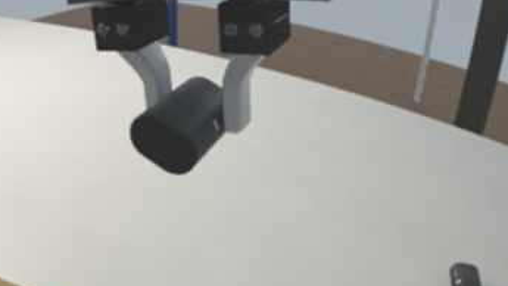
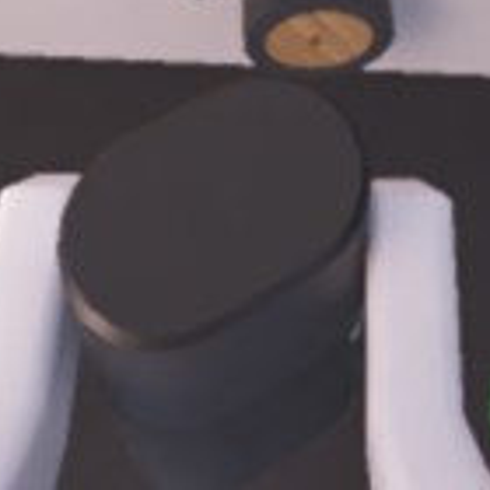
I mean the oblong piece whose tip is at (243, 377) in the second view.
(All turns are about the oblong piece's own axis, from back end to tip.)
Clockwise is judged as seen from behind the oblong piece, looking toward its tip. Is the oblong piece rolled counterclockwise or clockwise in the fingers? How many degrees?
31° counterclockwise

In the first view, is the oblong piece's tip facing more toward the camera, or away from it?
toward

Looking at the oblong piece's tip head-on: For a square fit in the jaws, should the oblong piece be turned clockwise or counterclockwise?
counterclockwise
